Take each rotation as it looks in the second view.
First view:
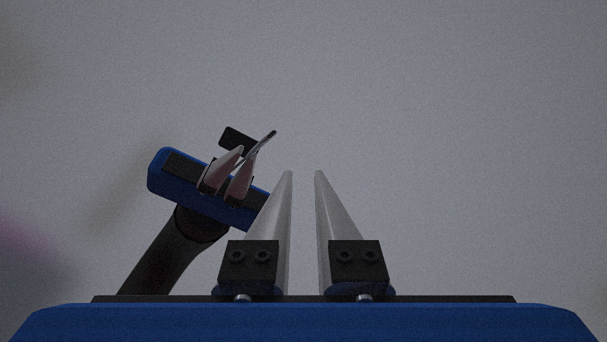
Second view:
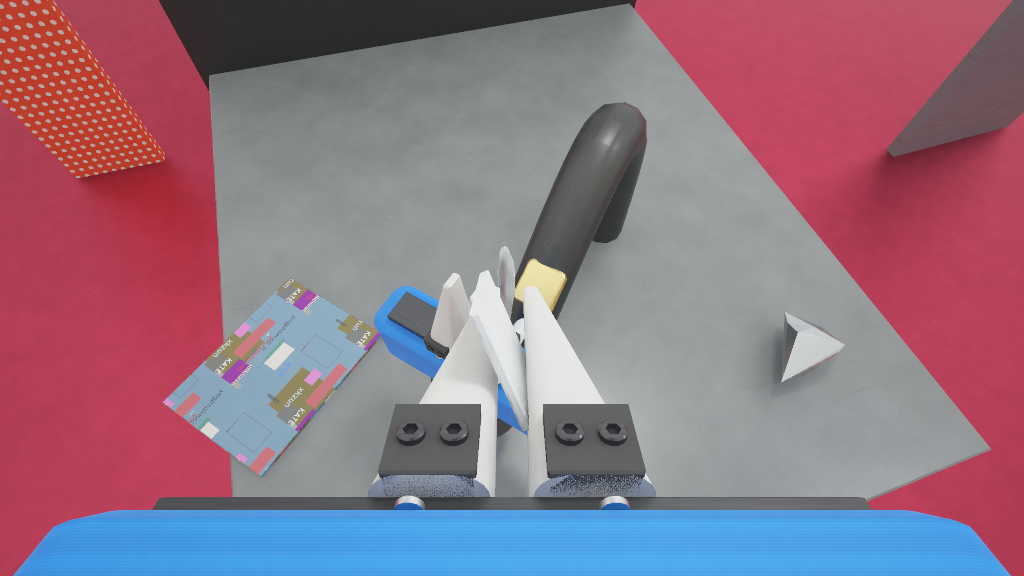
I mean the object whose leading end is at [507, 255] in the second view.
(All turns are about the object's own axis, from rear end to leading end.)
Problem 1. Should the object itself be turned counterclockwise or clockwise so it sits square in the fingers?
clockwise
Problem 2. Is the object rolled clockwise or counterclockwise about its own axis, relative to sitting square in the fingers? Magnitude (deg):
counterclockwise, 22.6 deg
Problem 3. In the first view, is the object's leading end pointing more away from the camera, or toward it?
toward
